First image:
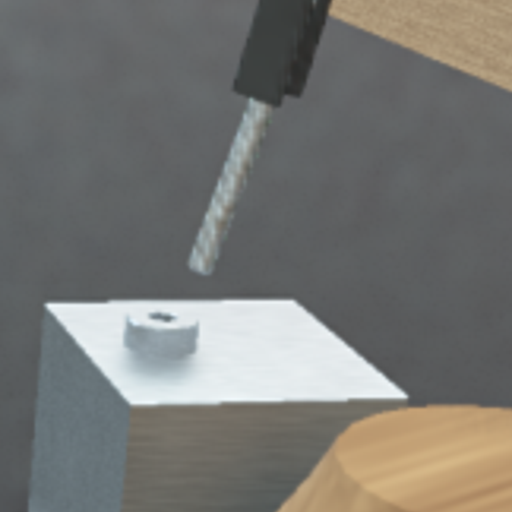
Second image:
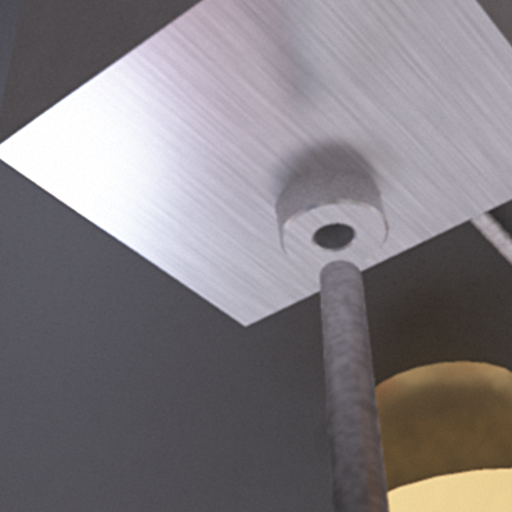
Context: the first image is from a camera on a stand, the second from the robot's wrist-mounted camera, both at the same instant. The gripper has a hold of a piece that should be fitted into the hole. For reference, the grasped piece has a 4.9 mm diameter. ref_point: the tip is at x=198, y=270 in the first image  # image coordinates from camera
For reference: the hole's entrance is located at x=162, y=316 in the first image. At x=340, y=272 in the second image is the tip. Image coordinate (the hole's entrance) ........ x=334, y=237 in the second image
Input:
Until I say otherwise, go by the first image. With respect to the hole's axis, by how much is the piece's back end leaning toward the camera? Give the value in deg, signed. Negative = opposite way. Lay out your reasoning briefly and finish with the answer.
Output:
If it were straight, the piece would be seen about 74° from end-on
It's seen about 77° from end-on
Its back end leans 77 - 74 = 3° away from the camera, so its tip points toward the camera
Final answer: -3

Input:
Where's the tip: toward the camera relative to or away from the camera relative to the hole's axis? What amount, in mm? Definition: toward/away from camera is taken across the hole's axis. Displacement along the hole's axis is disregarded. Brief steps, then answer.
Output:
The first image: tip at x=198, y=270, hole at x=162, y=316
The second image: tip at x=340, y=272, hole at x=334, y=237
Let g be the gap along the axis, d the offset away from the first image's camera, and s the offset to the right in the first image
s ≈ 6.0 mm
In the first image it looks 9.4 mm out along the axis: 0.95 g + 0.3 d = 9.4
In the second image it looks -0.1 mm across the axis (right is positive): -0.99 d - 0.11 s = -0.1
Solving: g = 10.1 mm, d = -0.6 mm
Final answer: 0.6 mm toward

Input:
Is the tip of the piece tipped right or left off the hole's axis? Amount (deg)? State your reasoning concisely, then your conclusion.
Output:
Tip at x=198, y=270
30 mm back along its center line: x=254, y=124
If it were straight, that would be at x=214, y=116
The difference has a component of 40.7 px right
At about 5.41 px/mm, that's 40.7 / 5.41 = 7.5 mm
Its back end leans asin(7.5 / 30) = 14° that way, so its tip points left
Final answer: 14 degrees left
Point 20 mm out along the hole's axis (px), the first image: x=172, y=216
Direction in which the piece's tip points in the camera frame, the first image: [-0.31, 0.90, 0.32]
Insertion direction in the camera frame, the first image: [-0.06, 0.94, 0.34]
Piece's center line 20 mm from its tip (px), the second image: x=351, y=403
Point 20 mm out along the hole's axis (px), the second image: x=361, y=372
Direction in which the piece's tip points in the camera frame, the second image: [0.13, -0.50, 0.86]
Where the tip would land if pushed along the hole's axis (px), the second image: x=327, y=209
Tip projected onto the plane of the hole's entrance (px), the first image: x=193, y=320
